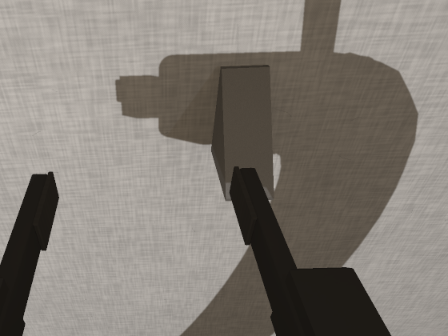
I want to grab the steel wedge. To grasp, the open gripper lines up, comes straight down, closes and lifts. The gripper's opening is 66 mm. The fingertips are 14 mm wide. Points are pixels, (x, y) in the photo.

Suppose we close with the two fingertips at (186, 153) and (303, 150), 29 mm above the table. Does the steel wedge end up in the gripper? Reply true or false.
true
